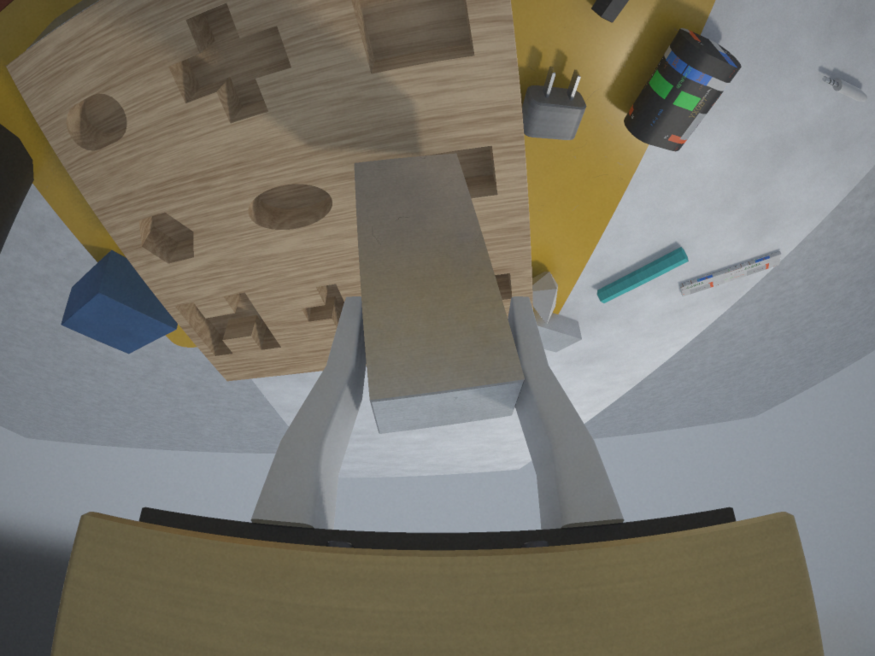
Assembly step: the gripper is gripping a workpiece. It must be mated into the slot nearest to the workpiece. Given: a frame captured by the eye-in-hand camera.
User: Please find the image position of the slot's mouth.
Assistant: (445, 178)

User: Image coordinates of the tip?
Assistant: (406, 179)

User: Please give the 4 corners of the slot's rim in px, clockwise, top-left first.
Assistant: (390, 161), (491, 145), (497, 194), (403, 209)

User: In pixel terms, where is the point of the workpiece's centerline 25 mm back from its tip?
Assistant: (414, 226)

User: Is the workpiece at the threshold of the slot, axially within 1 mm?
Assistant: No

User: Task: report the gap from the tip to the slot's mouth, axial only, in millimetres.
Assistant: 12.9

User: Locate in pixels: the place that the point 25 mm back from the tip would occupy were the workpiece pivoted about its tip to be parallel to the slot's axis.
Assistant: (404, 221)

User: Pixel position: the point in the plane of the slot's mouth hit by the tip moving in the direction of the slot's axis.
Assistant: (407, 161)

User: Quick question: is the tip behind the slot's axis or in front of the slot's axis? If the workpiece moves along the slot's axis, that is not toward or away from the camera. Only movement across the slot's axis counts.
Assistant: In front

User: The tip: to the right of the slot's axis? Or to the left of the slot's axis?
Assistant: Left

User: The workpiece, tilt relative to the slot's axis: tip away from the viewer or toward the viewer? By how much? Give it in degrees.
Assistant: 5 degrees toward

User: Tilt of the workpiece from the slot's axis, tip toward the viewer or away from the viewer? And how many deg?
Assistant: 5 degrees toward

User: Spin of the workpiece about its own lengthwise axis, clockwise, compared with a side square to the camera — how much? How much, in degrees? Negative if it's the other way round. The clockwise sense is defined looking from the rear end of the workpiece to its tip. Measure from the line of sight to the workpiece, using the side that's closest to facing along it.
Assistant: 6

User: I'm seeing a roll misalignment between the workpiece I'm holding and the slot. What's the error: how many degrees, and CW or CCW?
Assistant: 10° CW

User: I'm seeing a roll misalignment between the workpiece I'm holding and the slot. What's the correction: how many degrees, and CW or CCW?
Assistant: 10° CCW

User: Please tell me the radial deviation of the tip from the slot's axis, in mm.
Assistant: 16.6
